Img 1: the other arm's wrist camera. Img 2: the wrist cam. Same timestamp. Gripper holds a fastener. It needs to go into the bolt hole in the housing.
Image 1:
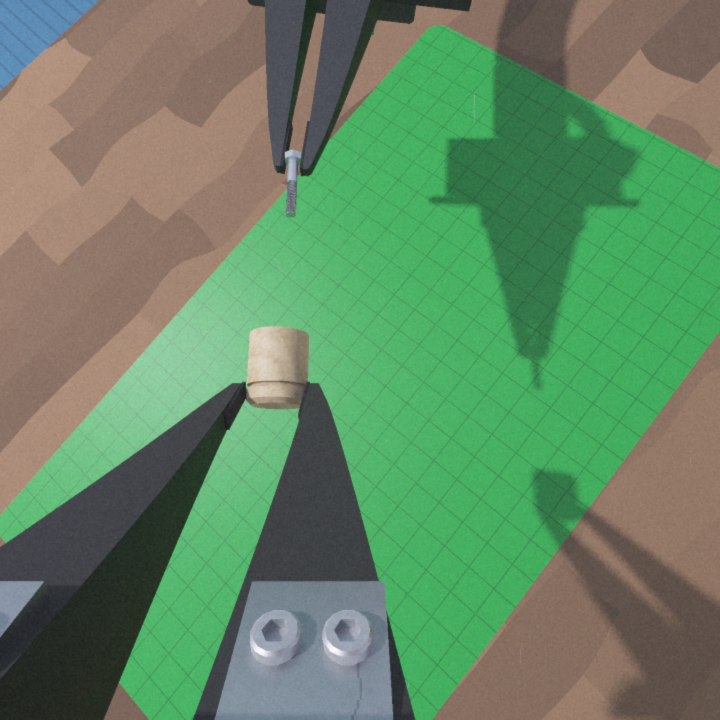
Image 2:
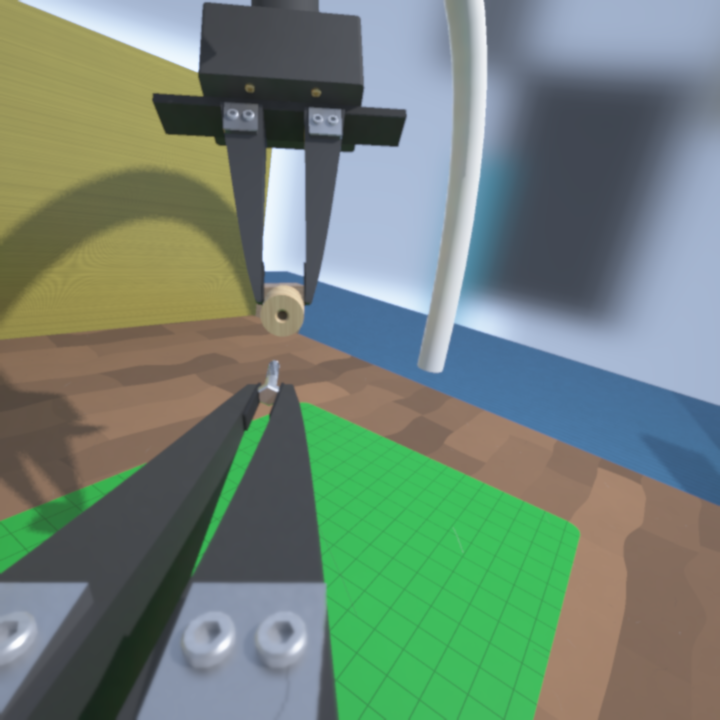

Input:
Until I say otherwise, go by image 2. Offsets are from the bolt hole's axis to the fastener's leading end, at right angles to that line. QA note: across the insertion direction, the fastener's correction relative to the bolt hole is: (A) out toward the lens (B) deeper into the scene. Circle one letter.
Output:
A
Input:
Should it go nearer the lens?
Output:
Yes
